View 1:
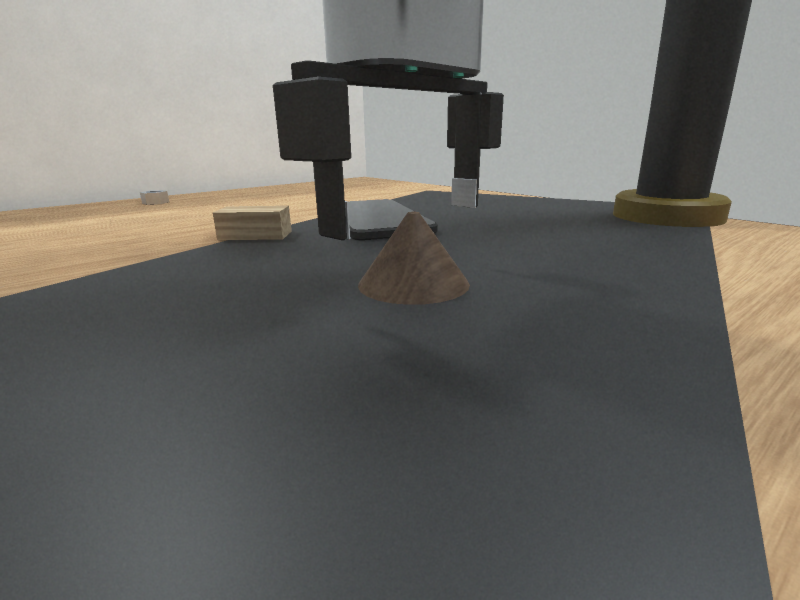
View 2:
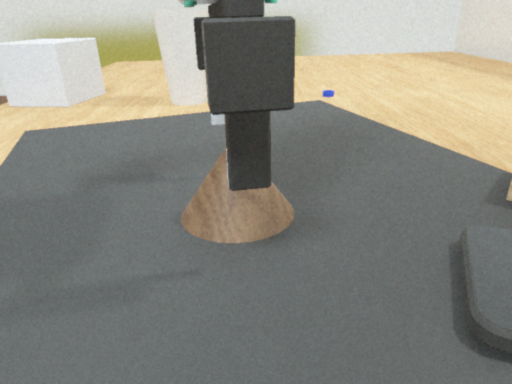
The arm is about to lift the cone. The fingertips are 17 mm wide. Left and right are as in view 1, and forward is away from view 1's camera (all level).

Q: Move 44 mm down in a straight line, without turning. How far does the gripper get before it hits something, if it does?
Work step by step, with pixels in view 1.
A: Path of the gripper's tip: (409, 219) to (410, 298)
Height above the table: 36 mm to -8 mm
After 36 mm, a finger hits the table at (330, 308).
Answer: About 36 mm
